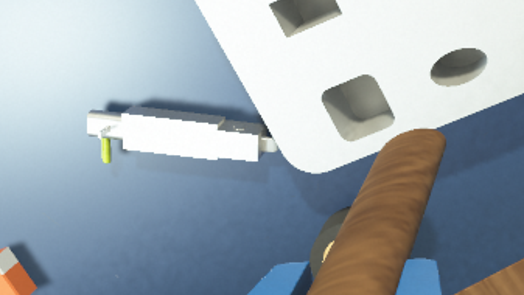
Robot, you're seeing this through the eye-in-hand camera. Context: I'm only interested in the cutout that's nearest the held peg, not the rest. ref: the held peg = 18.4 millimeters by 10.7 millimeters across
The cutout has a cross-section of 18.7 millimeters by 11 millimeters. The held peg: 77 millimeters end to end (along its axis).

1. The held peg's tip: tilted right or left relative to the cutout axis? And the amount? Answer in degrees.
Right, 1.0 degrees
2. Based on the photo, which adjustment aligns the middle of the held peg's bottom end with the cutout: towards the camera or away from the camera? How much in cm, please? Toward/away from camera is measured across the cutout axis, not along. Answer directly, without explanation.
Towards, 0.7 cm
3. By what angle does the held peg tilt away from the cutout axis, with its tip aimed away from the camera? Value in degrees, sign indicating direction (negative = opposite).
-1.1
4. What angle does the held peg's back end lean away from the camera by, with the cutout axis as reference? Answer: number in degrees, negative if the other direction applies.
+1.1
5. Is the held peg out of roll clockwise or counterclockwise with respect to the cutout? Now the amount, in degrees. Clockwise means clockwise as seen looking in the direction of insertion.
Counterclockwise, 2.1 degrees
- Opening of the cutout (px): [458, 67]
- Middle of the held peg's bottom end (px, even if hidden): [412, 150]
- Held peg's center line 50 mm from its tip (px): [366, 260]
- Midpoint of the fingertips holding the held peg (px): [359, 270]
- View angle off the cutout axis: 18.7 degrees
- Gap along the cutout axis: 5.1 cm
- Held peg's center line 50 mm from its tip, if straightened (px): [372, 257]
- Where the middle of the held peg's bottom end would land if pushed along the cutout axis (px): [437, 82]
